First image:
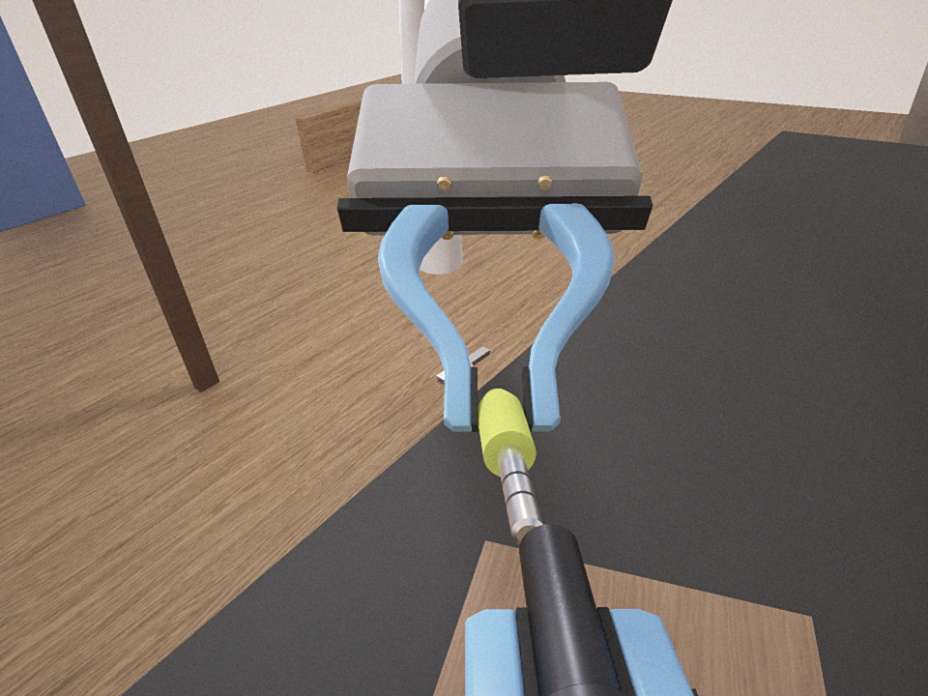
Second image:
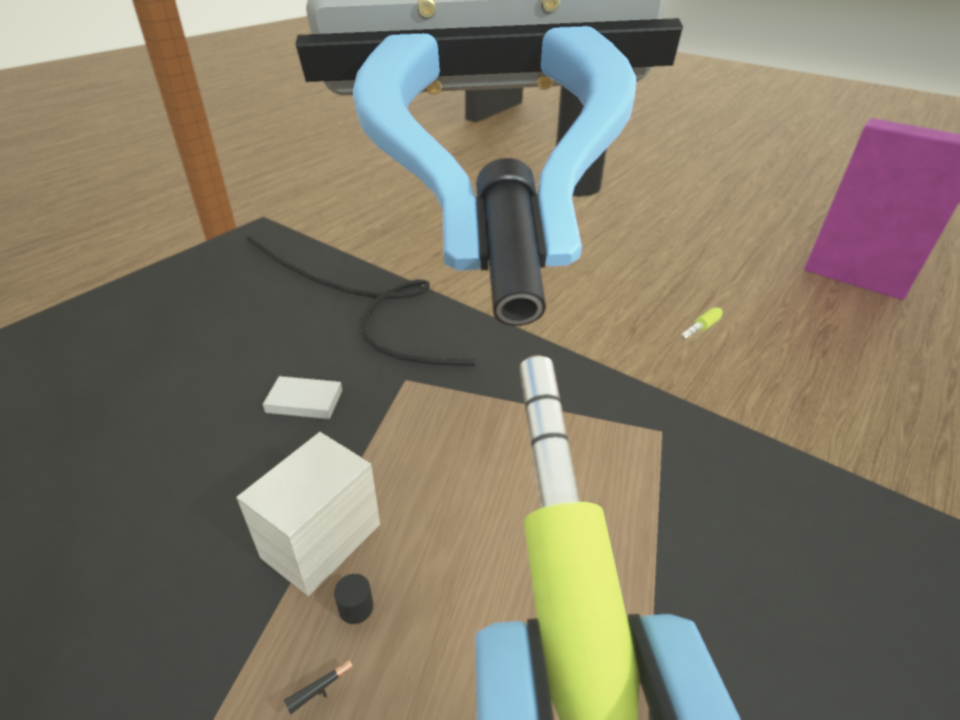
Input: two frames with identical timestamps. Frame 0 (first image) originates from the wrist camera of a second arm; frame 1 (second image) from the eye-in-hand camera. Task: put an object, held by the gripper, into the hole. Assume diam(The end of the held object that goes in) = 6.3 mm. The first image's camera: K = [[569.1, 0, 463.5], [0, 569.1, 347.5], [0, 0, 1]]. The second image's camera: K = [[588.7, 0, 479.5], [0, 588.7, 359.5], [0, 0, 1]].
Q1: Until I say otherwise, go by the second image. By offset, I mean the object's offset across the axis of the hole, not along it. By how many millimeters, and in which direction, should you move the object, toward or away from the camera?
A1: 5 mm toward the camera
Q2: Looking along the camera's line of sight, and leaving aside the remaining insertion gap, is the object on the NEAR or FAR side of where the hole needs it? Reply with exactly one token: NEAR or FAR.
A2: FAR
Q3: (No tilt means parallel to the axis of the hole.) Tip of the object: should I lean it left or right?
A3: Right.
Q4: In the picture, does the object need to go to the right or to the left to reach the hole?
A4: It needs to go to the left.
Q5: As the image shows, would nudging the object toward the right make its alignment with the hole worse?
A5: Yes
